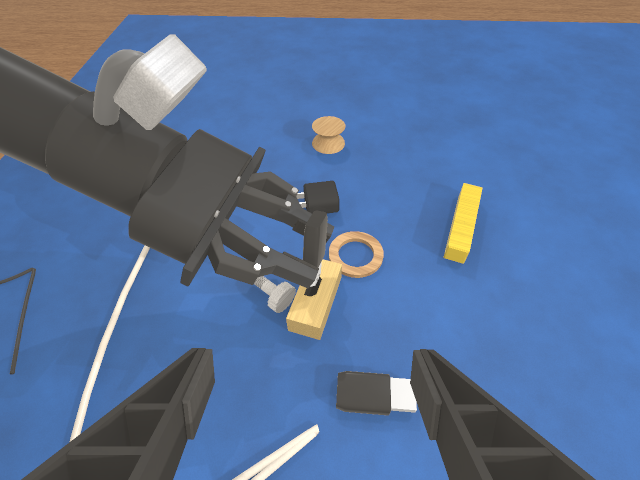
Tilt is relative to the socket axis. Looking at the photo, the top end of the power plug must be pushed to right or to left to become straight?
left
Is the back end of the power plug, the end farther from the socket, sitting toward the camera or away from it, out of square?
Away from it
